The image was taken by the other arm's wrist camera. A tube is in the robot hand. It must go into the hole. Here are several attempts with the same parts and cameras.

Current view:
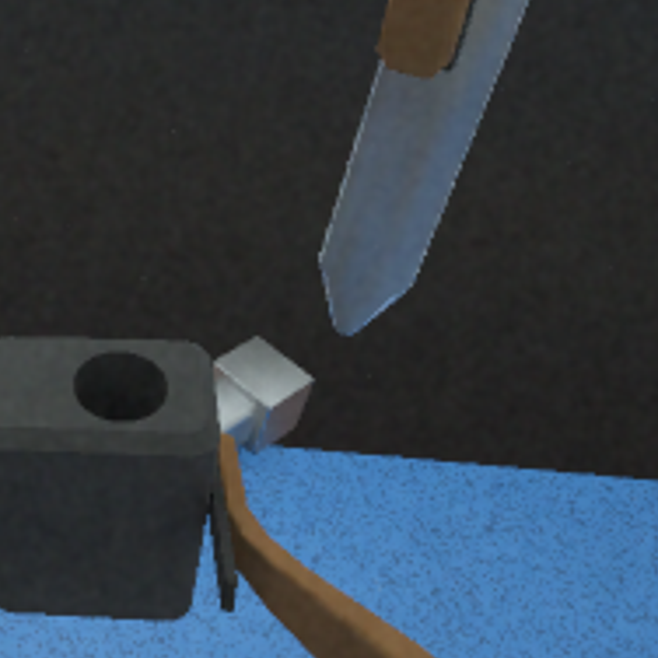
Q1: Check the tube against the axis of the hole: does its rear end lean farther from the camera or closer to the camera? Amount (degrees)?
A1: 2° farther
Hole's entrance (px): (120, 385)
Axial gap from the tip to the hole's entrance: 1.32 cm

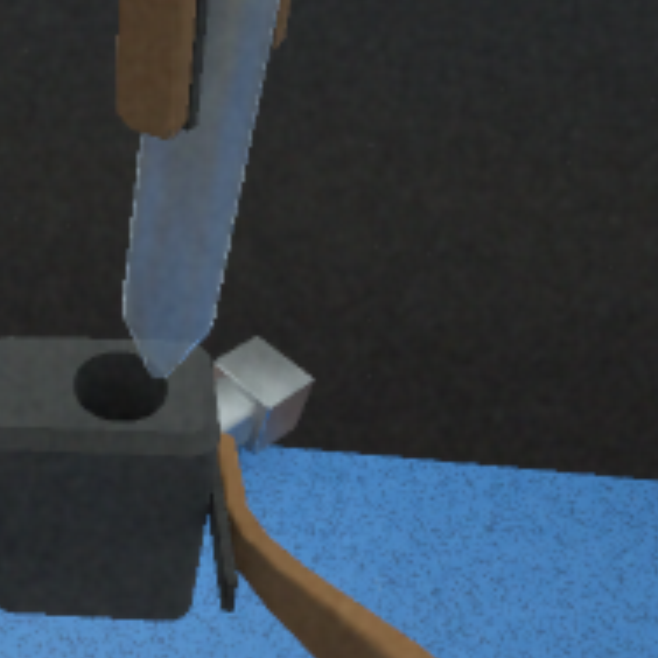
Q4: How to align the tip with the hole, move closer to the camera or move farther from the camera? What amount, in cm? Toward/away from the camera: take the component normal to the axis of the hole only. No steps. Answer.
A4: 0.62 cm farther
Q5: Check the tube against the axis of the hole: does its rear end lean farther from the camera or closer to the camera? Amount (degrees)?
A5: 1° farther
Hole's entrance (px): (120, 385)
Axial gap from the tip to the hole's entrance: 1.05 cm
